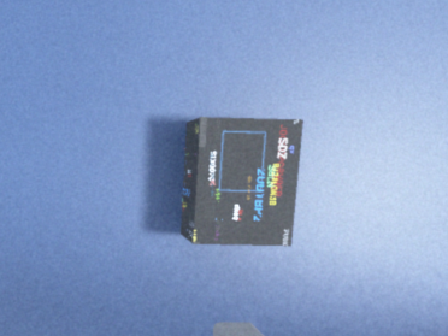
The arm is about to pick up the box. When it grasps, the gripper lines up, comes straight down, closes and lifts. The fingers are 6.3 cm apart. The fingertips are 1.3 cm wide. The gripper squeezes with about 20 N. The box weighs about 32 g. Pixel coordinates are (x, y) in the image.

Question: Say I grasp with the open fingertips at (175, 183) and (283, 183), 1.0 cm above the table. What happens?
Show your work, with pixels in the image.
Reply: Way in: clear.
The fingers overlap it by 2.6 cm from their tips.
Width at the pads: 5.3 cm
Once gripped, the pads press on it head-on.
Weight: about 32 g
Center of mass: (236, 181), 0.1 cm horizontally from the middle of where it's gripped
The pads can hold that.
Answer: It's held firmly, and lifts cleanly.
